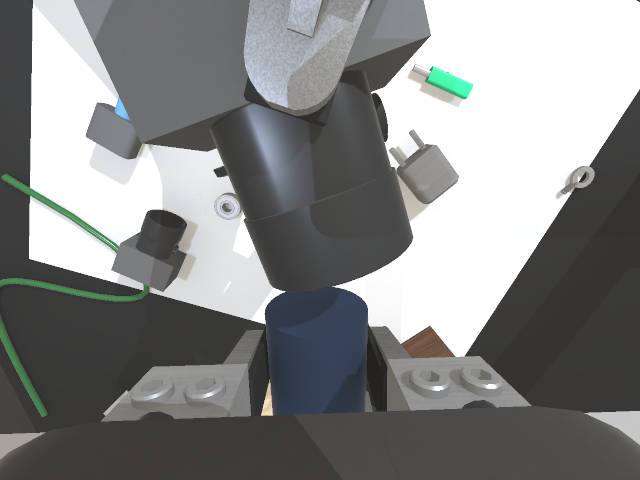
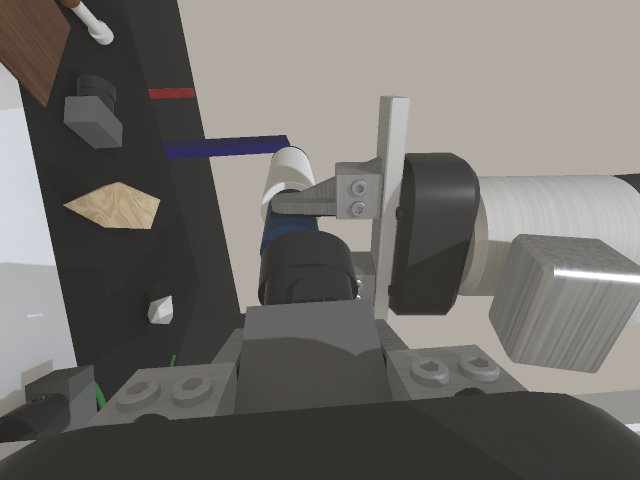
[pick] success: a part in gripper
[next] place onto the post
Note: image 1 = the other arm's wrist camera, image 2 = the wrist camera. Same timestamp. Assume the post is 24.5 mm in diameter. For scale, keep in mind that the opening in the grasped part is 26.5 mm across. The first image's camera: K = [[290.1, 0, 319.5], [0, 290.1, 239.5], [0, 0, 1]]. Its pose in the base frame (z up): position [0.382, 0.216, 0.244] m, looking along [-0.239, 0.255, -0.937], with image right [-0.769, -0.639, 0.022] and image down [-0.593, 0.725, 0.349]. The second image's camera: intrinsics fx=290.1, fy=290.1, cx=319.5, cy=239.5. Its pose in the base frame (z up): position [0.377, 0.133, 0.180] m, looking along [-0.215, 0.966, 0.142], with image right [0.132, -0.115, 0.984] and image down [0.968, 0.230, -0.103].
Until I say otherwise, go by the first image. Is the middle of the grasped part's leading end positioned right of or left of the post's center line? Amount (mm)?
right, 5.1 mm
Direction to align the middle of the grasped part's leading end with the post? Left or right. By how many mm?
left, 5.1 mm
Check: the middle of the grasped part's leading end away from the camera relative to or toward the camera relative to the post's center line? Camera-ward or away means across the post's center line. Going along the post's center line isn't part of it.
toward
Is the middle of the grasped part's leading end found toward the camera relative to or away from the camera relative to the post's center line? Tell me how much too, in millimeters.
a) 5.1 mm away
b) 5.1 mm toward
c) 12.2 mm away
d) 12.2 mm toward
b
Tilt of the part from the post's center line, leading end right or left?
right
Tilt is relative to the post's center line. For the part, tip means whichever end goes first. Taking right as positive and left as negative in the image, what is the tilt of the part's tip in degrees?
18°
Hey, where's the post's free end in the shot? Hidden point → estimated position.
(316, 307)
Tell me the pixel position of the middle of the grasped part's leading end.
(338, 254)
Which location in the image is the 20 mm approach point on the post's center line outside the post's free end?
(314, 226)
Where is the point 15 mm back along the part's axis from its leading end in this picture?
(315, 185)
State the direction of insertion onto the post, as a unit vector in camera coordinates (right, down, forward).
[0.02, 0.96, 0.27]
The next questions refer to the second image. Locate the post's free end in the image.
(291, 253)
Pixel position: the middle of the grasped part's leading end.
(306, 261)
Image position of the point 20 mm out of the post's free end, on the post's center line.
(292, 283)
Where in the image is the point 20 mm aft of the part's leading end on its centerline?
(309, 314)
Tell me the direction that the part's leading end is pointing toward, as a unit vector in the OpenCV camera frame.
[-0.07, -0.71, 0.70]
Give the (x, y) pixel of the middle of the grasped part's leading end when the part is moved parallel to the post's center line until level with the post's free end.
(304, 241)
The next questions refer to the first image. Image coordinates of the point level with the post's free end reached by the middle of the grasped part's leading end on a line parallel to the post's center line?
(338, 318)
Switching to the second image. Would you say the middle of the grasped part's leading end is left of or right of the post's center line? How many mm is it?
right, 5.3 mm
